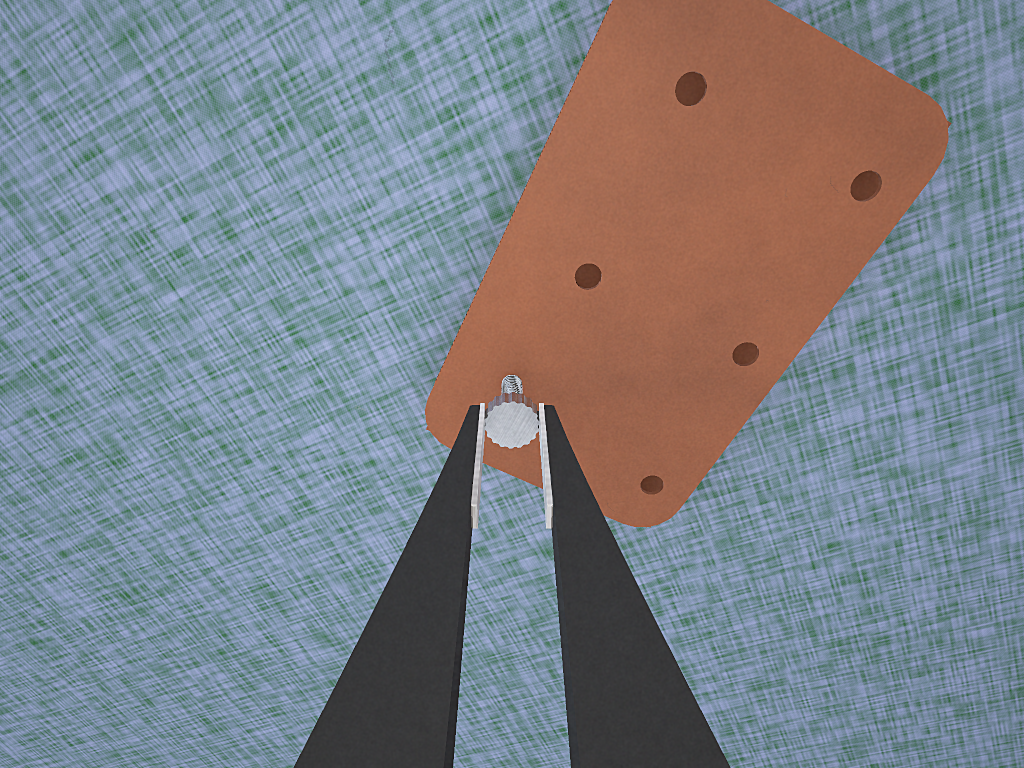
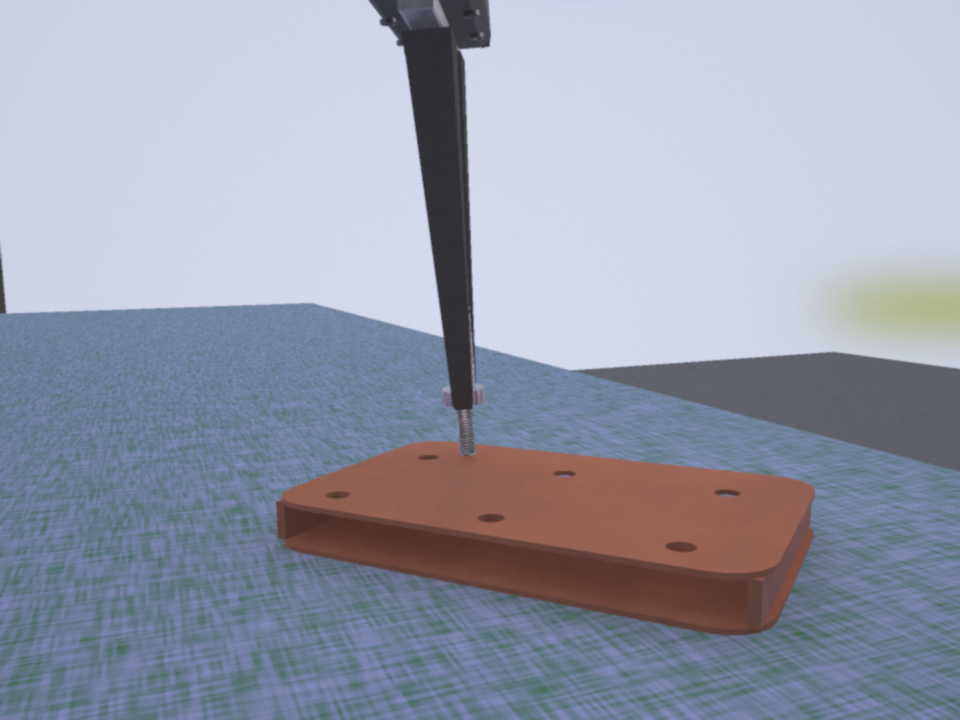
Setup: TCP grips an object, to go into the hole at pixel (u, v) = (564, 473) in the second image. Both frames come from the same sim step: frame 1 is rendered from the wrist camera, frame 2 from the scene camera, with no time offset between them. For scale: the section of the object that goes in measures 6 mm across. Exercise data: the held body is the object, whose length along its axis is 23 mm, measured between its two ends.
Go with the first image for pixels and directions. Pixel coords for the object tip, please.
(511, 383)

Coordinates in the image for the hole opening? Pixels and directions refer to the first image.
(588, 276)

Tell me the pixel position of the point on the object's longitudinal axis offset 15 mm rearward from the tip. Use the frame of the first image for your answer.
(511, 409)

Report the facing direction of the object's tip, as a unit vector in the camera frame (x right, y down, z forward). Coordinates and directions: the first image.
[0.00, -0.48, 0.88]

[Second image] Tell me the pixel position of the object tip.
(467, 453)

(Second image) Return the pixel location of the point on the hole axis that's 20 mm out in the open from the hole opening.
(564, 410)

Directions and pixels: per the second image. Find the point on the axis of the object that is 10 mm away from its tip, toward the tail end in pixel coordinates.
(465, 425)

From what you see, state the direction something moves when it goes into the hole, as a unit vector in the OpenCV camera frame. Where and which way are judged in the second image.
[0.01, 0.99, 0.13]

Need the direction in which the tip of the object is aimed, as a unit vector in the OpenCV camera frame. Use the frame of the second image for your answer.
[0.08, 0.98, 0.19]

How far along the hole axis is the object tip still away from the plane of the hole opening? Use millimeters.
2 mm

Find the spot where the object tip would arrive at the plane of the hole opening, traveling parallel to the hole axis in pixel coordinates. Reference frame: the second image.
(467, 458)

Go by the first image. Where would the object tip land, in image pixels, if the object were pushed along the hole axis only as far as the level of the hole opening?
(512, 380)

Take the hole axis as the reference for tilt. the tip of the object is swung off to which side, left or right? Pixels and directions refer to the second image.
right

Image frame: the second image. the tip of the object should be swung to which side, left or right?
left

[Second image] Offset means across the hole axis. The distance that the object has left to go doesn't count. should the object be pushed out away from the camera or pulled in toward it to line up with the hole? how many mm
pulled in toward the camera, 21 mm

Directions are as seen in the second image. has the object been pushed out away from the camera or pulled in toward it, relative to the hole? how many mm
pushed out away from the camera, 21 mm

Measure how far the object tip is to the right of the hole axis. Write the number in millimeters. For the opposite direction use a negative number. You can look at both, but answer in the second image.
-31

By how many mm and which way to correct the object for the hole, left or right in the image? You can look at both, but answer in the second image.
31 mm right

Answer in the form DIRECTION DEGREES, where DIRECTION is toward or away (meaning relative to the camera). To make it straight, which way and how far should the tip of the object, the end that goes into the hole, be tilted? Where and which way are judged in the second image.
toward 4

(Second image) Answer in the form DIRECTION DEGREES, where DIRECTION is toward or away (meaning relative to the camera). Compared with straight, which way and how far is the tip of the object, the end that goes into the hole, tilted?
away 4
